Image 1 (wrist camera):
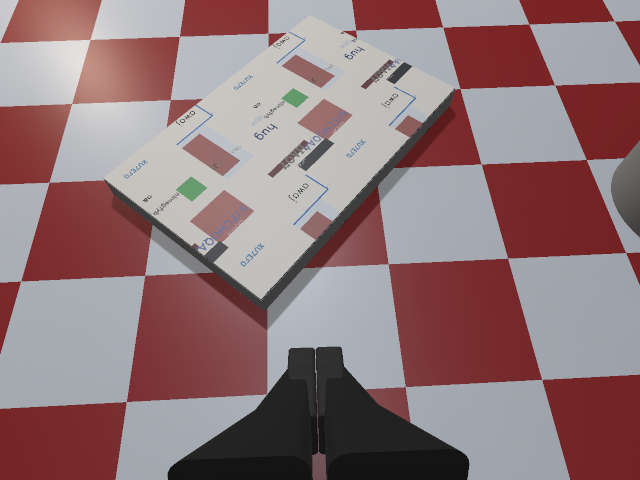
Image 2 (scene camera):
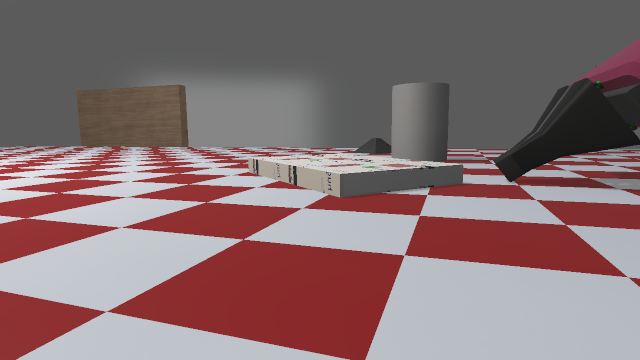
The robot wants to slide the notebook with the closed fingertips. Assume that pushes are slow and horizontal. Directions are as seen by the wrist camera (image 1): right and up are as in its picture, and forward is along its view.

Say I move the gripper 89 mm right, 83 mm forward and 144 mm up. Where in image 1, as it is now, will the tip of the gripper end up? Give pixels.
[492, 37]

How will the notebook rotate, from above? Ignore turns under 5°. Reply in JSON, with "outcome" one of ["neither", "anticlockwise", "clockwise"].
{"outcome": "neither"}

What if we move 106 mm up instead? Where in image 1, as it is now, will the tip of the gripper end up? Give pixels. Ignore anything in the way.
[315, 44]
